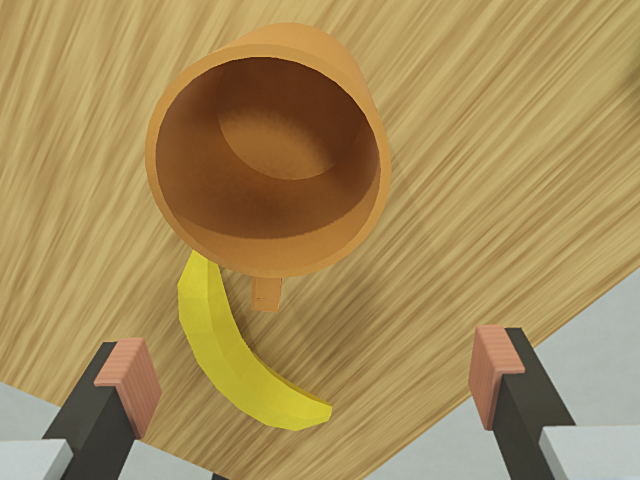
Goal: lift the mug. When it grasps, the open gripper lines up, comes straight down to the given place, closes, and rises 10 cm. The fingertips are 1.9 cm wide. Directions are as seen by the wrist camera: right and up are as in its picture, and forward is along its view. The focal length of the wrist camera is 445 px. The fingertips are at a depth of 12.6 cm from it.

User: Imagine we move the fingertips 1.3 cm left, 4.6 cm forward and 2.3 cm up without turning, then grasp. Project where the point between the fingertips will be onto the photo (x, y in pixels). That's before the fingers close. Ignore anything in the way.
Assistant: (278, 269)

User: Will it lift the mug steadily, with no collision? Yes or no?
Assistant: No
